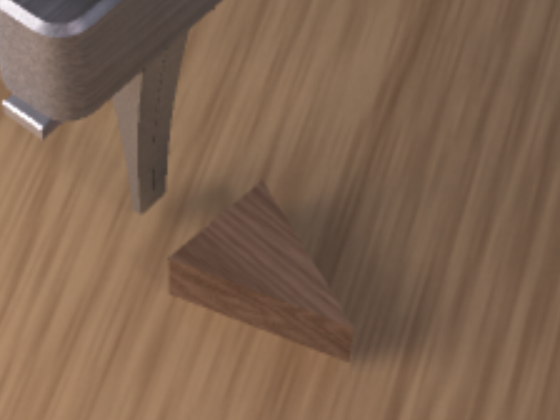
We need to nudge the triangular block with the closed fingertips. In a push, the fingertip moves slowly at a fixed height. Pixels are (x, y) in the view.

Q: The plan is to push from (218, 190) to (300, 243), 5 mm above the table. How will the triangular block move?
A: It slides, and turns clockwise by about 30° (seen from above).
